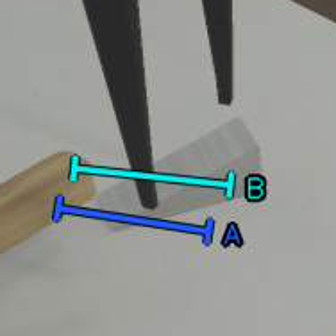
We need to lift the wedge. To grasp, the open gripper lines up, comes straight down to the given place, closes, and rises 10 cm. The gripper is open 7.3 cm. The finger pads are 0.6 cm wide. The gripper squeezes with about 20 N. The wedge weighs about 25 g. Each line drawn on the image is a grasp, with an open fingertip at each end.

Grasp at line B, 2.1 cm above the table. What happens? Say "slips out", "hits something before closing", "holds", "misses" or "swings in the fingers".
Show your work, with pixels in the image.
Open fingertips: [74, 168] and [230, 185]
Way in: clear.
Between the pads: nothing. They close 0.7 cm short of it.
Answer: misses
